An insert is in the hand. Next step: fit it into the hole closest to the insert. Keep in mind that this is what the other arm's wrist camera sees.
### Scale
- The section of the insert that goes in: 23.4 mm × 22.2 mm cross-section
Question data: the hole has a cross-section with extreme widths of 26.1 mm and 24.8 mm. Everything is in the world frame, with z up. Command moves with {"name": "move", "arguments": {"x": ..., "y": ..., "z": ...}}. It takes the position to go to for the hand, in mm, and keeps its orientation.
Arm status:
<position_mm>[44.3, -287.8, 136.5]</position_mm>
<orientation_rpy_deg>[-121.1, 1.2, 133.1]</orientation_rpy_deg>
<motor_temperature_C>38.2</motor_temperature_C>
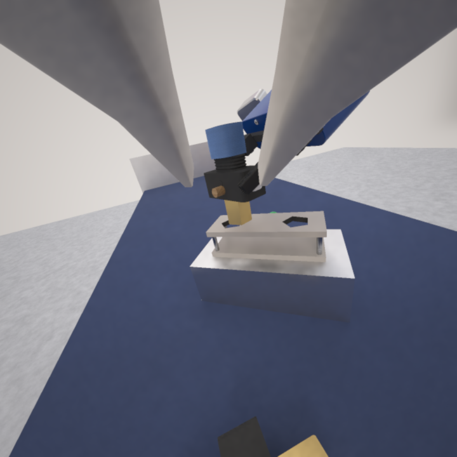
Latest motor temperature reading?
38.2 C

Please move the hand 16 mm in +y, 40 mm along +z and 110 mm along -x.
{"name": "move", "arguments": {"x": -65.7, "y": -271.8, "z": 176.5}}
